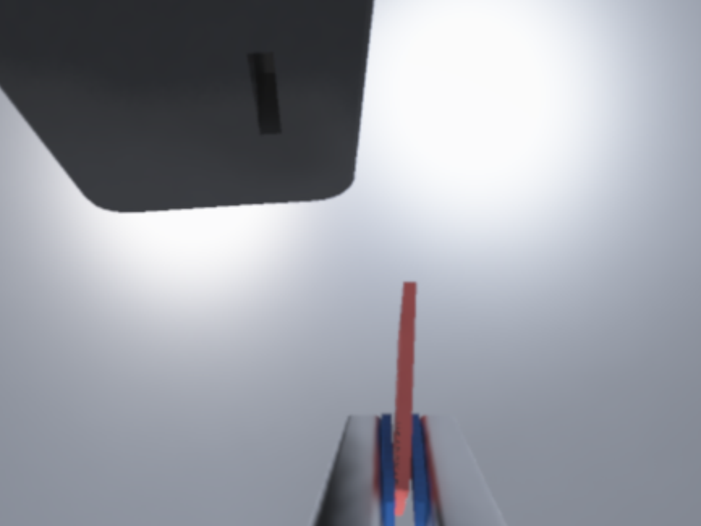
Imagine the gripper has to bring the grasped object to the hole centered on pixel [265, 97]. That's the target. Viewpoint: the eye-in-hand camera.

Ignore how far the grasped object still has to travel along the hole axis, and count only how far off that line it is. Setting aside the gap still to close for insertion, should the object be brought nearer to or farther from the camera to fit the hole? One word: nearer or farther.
nearer

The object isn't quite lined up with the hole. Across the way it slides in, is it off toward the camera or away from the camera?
away

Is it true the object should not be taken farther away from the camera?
Yes

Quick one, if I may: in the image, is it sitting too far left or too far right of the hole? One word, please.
right

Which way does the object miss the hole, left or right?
right

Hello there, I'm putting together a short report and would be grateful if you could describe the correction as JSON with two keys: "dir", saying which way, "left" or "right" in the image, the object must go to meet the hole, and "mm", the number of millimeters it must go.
{"dir": "left", "mm": 20.2}

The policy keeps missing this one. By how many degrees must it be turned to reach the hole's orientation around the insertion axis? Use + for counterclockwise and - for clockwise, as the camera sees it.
-4°

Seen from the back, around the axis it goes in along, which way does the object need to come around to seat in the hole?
Clockwise

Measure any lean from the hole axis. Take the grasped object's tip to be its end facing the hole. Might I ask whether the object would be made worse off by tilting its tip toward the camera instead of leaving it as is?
No

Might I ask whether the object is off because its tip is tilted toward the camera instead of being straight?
No

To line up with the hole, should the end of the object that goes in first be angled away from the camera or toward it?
toward

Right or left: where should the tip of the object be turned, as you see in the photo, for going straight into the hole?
left

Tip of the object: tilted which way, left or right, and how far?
9° to the right
